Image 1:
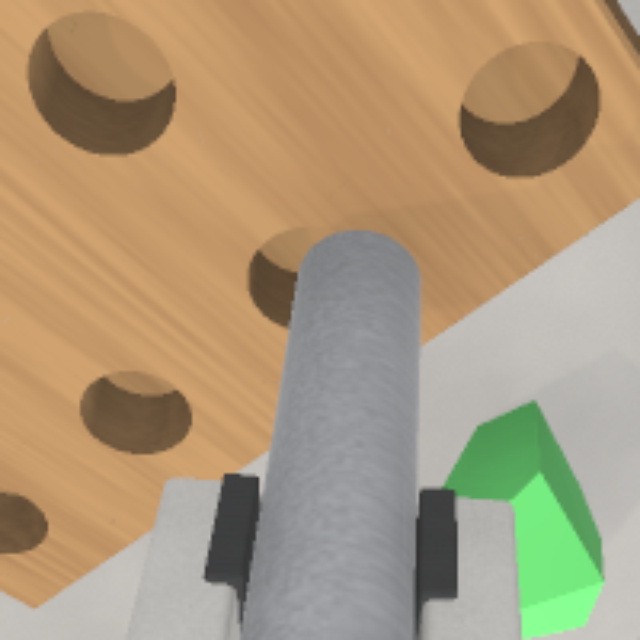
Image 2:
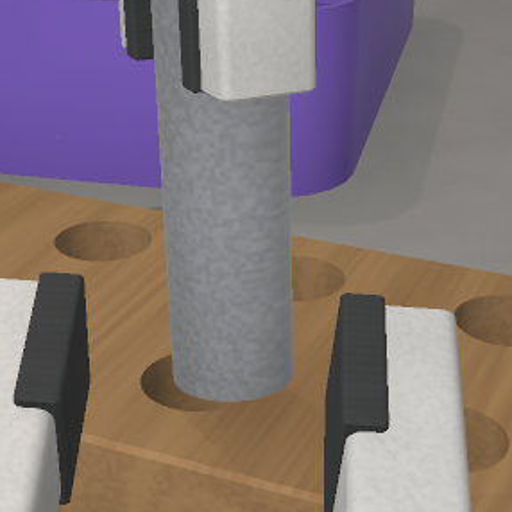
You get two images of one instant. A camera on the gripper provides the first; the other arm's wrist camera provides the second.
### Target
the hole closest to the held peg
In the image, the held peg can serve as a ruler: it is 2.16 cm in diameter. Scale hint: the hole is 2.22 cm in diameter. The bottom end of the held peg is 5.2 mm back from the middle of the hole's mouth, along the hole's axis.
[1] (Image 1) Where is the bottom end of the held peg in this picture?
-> [359, 285]
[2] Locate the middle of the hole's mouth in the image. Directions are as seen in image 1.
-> [309, 281]
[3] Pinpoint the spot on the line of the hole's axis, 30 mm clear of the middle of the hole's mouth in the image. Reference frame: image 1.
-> [310, 391]
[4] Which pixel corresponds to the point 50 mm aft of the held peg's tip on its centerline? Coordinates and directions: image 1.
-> [340, 489]
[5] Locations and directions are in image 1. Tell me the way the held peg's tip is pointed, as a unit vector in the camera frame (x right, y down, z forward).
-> [0.06, -0.75, 0.66]
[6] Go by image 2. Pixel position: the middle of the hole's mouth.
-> [199, 379]
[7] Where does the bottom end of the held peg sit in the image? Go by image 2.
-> [233, 374]
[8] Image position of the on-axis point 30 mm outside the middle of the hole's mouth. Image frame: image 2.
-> [197, 232]
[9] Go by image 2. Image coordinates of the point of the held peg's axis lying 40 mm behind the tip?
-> [225, 157]
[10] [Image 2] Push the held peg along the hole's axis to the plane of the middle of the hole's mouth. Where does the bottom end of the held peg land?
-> [233, 399]
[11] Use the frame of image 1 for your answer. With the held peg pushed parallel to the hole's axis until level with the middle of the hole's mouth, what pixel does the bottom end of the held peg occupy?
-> [358, 267]
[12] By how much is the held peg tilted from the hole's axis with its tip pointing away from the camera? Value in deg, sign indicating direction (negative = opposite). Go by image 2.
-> -5
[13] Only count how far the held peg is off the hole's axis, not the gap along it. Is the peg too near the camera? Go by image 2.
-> Yes
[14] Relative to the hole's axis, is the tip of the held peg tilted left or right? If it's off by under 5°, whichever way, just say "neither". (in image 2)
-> neither
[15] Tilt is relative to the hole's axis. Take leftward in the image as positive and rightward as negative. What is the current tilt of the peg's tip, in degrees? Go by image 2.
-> -2°
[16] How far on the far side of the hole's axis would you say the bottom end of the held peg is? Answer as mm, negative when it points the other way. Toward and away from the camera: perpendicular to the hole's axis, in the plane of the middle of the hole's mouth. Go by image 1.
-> -3
